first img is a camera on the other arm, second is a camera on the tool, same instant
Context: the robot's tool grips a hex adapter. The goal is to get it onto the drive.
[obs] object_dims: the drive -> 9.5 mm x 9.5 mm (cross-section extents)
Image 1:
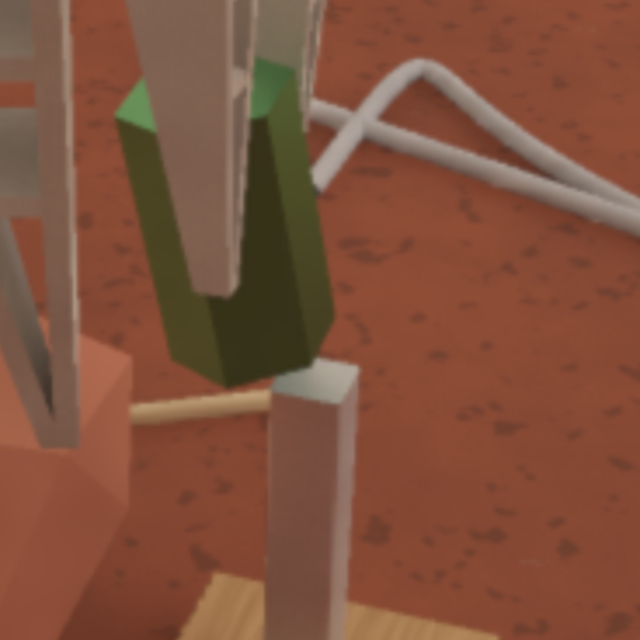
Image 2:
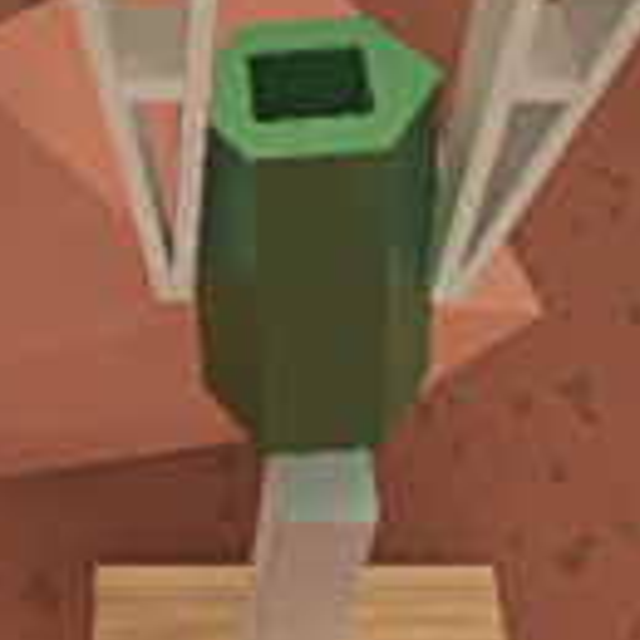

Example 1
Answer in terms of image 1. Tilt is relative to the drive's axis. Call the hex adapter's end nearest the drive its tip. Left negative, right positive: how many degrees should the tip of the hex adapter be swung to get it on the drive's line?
-10°

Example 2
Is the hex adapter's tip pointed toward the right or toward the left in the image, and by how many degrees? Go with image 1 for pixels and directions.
Toward the right, 10°

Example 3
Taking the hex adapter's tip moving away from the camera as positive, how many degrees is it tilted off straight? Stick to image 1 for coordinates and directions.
3°

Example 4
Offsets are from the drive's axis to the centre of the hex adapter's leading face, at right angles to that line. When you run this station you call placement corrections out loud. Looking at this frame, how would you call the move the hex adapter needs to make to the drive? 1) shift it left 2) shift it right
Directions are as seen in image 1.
2

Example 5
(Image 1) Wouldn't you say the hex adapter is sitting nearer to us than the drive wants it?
No

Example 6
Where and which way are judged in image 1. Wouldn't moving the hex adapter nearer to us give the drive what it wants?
Yes
